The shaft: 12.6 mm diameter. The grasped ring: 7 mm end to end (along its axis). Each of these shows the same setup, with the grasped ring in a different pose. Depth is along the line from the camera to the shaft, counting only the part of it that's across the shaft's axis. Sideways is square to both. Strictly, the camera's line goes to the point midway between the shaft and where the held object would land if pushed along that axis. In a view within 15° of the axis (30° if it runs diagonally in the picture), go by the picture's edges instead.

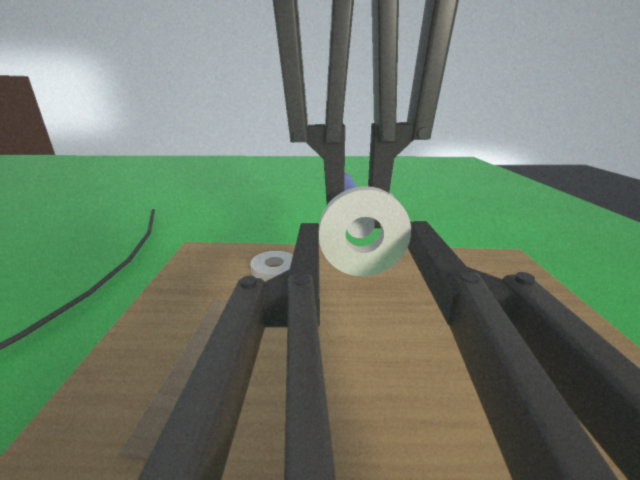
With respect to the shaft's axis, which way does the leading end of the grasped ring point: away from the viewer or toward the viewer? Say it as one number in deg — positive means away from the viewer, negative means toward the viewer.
0
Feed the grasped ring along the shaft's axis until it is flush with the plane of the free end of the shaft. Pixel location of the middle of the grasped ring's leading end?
[360, 224]

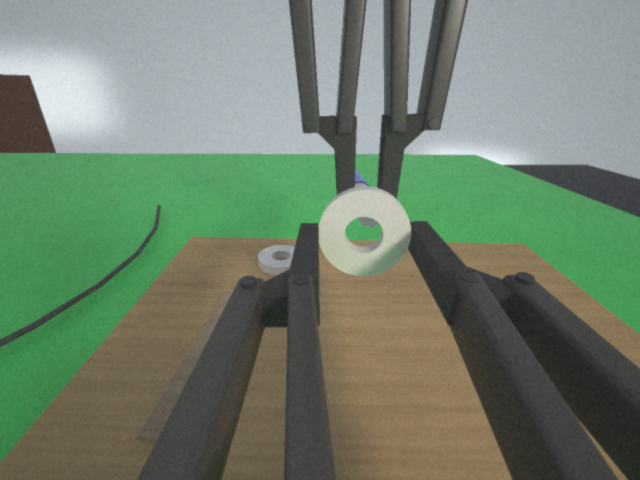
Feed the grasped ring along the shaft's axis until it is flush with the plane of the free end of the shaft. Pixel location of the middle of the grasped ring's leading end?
[359, 221]

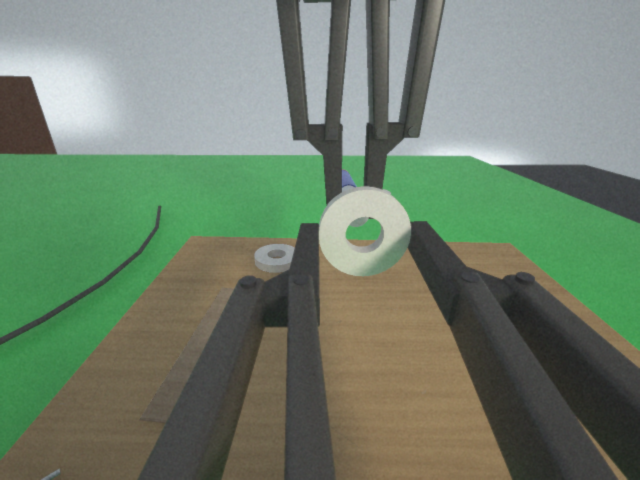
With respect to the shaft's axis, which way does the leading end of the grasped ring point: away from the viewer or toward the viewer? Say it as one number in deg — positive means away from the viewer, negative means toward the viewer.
0
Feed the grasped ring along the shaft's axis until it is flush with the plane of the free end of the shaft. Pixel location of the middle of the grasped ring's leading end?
[356, 214]

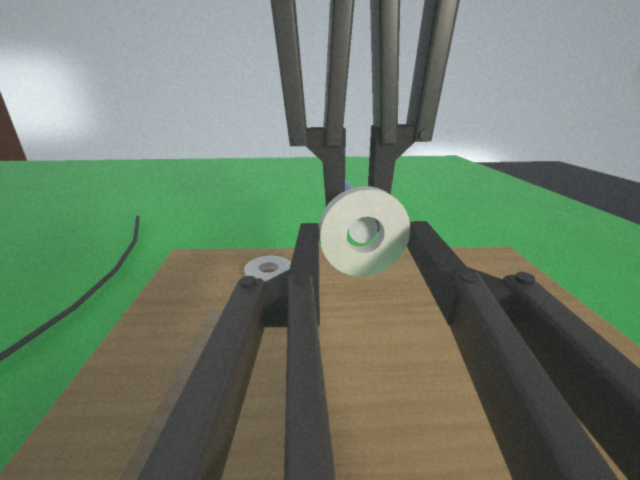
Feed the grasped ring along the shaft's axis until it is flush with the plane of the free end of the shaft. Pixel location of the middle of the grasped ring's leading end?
[360, 227]

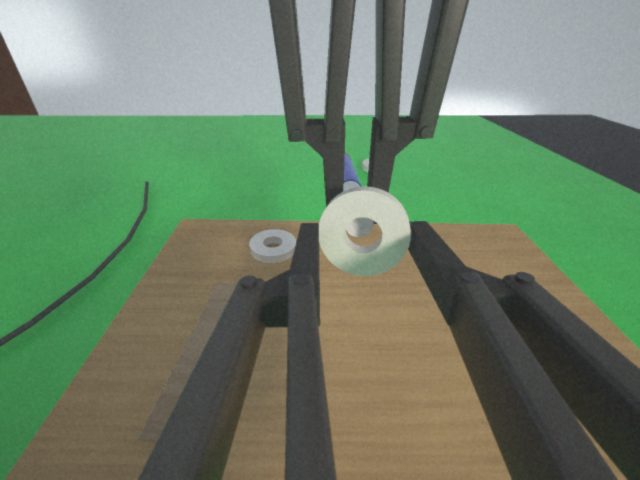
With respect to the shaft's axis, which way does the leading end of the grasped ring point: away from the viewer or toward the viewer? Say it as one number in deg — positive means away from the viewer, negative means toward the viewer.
10
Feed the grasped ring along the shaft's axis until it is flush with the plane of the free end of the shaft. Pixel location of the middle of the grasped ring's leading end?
[361, 221]

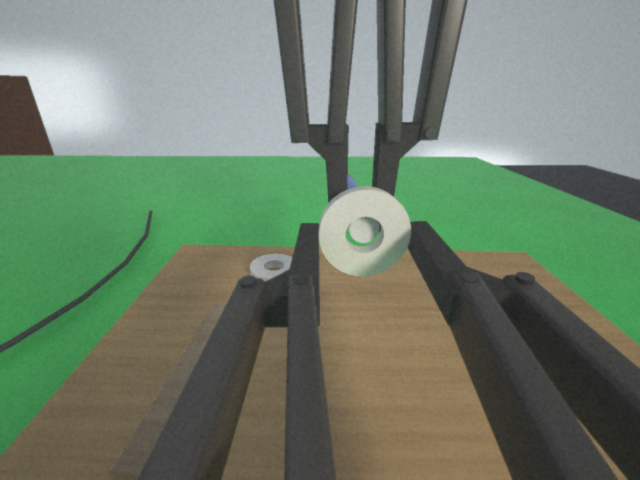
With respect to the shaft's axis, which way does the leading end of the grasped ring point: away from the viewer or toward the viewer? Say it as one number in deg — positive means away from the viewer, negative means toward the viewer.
0
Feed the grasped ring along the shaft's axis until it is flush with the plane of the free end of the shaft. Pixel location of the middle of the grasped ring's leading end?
[362, 229]

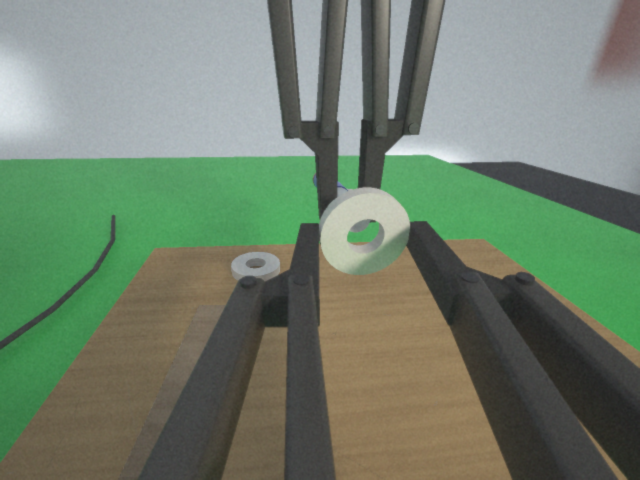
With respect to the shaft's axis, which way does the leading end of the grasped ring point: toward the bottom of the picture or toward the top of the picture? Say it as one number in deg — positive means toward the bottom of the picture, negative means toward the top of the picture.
-7
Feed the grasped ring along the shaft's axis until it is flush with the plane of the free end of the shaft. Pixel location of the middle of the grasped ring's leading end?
[355, 222]

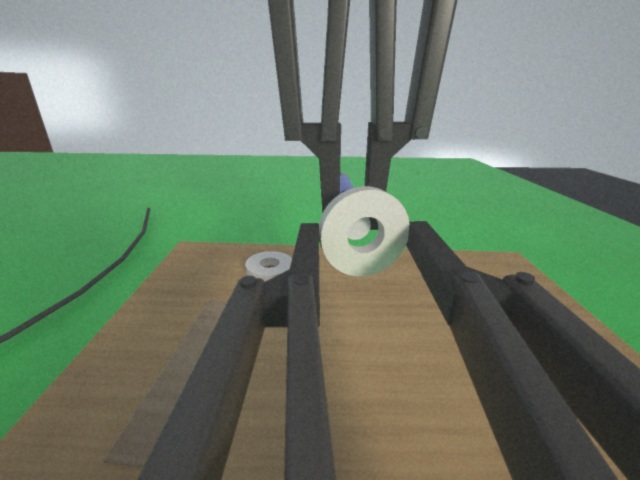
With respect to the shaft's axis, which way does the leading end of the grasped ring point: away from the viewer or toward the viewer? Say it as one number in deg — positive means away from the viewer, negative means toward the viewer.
-4
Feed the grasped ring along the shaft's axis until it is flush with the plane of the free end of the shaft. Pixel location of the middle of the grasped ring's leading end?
[359, 227]
